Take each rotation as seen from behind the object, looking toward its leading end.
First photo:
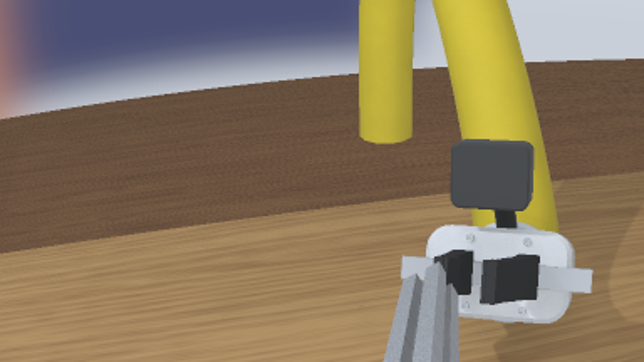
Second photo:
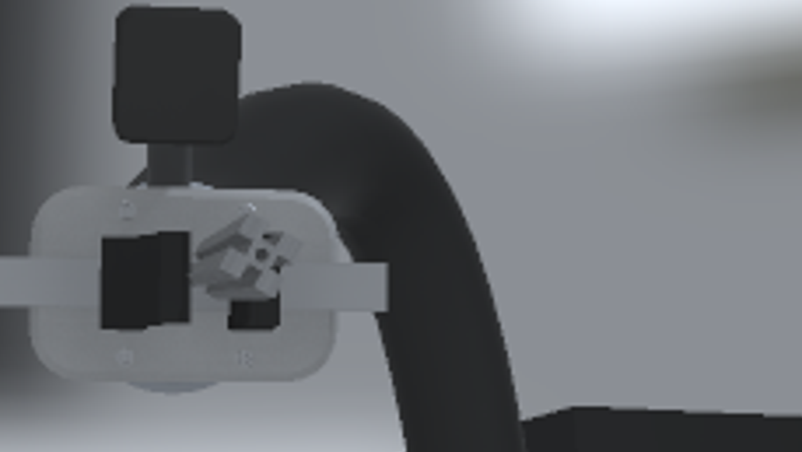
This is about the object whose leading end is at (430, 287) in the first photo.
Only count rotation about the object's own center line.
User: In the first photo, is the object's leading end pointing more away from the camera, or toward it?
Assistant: Away
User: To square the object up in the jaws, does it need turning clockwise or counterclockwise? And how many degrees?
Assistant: Clockwise, 28°
